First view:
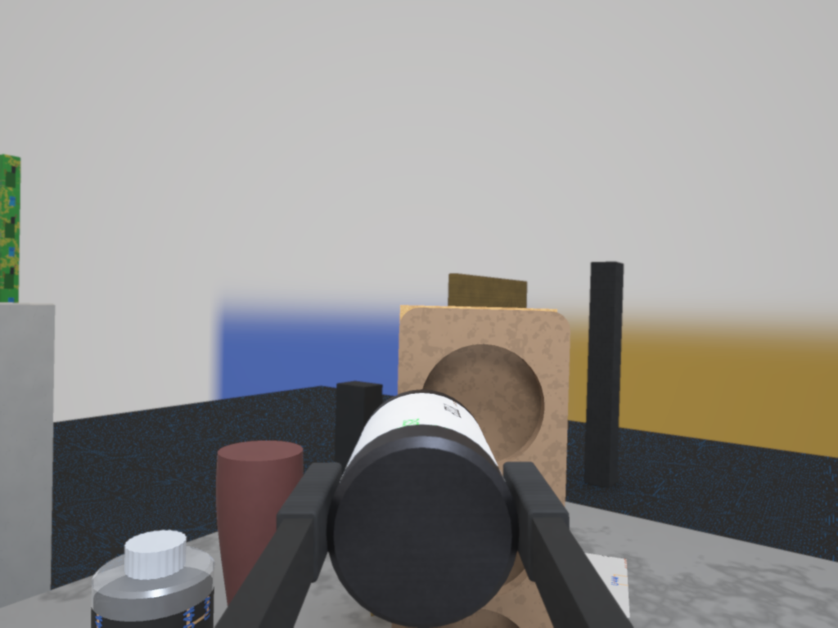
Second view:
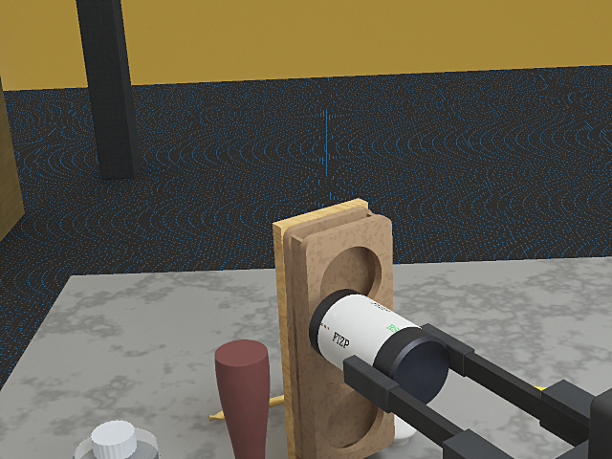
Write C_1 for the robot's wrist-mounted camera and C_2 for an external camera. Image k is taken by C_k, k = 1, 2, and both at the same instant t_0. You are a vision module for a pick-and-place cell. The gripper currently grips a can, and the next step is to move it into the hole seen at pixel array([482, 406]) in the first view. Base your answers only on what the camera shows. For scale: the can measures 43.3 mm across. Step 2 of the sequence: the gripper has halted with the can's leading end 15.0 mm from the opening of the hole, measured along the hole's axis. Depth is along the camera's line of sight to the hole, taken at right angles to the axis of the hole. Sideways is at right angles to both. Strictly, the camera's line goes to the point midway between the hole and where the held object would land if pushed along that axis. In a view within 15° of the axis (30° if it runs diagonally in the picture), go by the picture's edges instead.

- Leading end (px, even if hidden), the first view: (422, 450)
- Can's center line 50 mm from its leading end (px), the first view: (422, 496)
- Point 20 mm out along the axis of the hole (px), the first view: (488, 416)
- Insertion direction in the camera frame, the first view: [0.00, -0.02, 1.00]
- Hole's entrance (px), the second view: (351, 282)
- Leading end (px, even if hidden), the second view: (337, 321)
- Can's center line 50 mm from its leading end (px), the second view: (389, 355)
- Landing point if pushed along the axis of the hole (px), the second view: (322, 312)
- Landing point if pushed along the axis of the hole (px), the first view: (422, 440)
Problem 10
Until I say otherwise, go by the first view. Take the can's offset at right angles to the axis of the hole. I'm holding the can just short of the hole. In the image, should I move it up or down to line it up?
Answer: up
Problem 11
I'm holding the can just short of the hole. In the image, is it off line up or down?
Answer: down
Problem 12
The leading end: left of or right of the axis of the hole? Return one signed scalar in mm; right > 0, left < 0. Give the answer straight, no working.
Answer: -22.6
